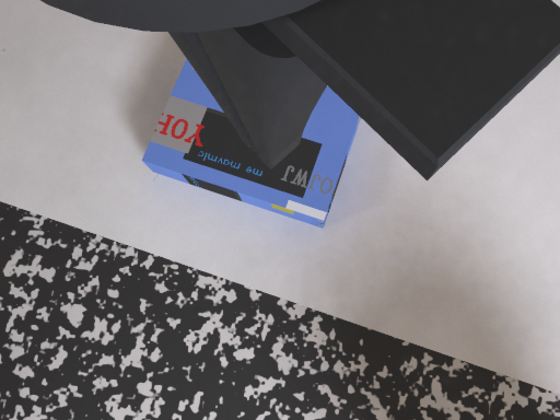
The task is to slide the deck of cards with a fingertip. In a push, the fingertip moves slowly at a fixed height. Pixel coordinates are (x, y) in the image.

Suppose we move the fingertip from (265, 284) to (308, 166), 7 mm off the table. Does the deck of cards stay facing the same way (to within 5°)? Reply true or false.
false
